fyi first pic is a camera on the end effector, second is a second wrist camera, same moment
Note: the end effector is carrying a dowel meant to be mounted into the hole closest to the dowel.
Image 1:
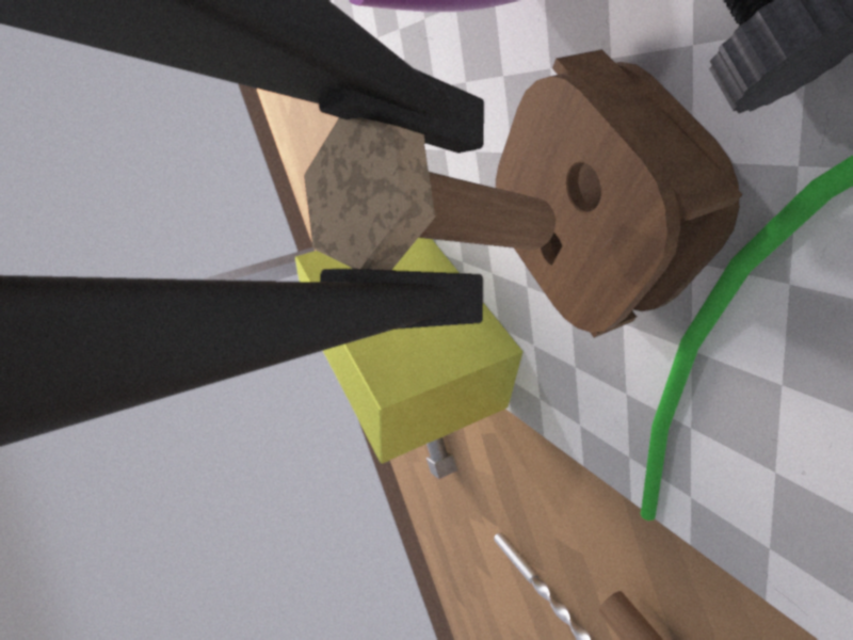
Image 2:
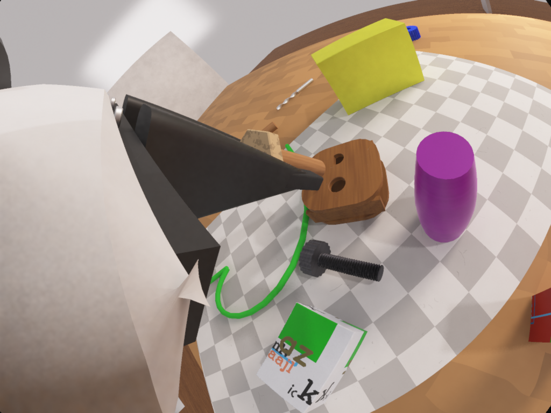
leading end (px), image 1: (532, 224)
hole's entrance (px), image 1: (582, 188)
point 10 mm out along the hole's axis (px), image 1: (551, 197)
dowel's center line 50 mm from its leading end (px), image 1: (382, 197)
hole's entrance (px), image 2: (336, 184)
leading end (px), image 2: (317, 169)
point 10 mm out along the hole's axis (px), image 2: (330, 175)
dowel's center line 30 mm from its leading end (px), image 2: (289, 163)
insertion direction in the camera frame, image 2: [0.61, 0.49, 0.63]
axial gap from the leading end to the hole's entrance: 19.0 mm
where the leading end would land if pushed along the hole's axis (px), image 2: (329, 185)
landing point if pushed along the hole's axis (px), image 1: (594, 204)
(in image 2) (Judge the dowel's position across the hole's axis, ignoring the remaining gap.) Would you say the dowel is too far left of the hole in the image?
Yes
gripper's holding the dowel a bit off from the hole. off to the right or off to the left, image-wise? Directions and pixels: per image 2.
to the left
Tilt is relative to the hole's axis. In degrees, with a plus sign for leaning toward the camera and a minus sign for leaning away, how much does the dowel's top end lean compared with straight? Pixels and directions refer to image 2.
+26.4°
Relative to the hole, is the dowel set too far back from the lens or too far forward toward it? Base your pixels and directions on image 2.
Too far back from the lens, 3.2 mm.
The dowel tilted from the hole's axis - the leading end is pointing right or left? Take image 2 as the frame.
right
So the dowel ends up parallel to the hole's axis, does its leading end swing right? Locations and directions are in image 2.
no
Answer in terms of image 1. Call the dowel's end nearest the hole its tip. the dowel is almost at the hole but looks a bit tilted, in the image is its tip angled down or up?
its tip is angled down.
